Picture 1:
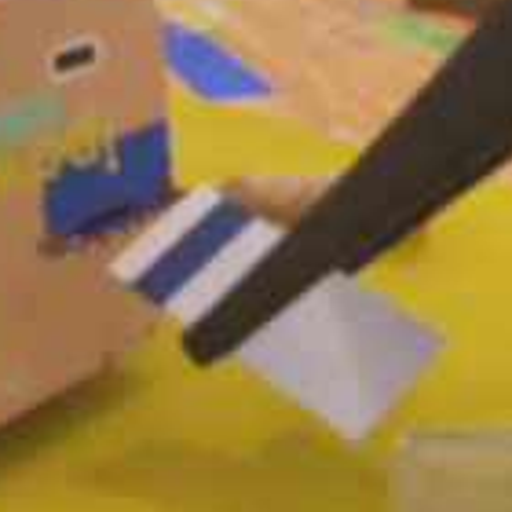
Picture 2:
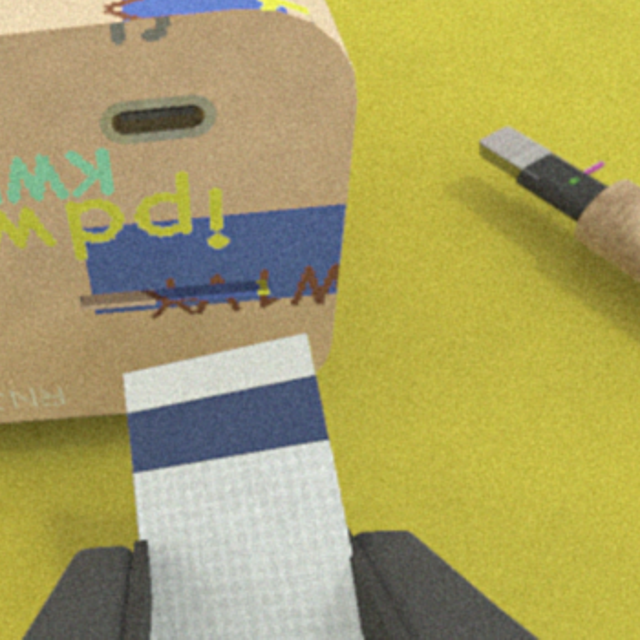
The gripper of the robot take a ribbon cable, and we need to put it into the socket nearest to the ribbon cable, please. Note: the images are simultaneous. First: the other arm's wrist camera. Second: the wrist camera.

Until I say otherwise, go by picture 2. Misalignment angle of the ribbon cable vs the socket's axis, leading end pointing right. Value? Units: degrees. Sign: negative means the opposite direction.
-1.1
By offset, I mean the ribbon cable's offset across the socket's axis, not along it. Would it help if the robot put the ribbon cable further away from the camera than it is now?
Yes
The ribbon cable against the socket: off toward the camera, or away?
toward the camera
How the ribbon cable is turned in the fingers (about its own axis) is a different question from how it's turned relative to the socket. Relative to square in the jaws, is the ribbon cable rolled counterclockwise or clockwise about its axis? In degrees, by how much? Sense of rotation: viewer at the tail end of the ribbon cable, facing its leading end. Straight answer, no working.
21.5 degrees counterclockwise
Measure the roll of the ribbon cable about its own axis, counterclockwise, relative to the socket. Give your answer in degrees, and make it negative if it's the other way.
22.1
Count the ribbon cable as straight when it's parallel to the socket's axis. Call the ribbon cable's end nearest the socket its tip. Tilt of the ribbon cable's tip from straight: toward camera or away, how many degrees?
Toward, 21.0°
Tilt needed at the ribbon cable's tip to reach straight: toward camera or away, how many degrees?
Away, 21.0°
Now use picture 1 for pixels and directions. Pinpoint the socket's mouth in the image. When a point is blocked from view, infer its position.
(92, 226)
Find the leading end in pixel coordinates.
(155, 225)
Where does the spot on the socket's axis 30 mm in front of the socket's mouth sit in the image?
(264, 269)
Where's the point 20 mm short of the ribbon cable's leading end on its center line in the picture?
(269, 301)
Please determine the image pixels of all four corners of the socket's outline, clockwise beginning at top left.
(38, 243), (140, 199), (141, 210), (40, 256)
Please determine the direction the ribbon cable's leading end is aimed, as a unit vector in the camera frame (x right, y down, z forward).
[-0.76, -0.51, 0.40]
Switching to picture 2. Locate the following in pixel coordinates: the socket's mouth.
(174, 295)
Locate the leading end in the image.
(212, 355)
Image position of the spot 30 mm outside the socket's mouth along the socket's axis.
(201, 569)
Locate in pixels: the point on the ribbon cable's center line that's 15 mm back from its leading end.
(235, 514)
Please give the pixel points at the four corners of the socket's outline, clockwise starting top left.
(79, 297), (269, 280), (268, 292), (81, 308)
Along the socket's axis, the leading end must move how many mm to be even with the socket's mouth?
9.1 mm
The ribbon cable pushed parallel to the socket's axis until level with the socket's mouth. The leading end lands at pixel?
(203, 287)
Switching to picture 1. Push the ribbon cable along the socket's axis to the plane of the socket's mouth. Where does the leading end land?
(107, 214)
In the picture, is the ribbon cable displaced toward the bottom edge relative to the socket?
No
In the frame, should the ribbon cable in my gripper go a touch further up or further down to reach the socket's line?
down
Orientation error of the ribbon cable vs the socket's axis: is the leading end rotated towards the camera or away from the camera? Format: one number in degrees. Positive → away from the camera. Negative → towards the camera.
-11.5
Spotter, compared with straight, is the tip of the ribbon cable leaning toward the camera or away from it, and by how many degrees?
Toward the camera, 11.5°
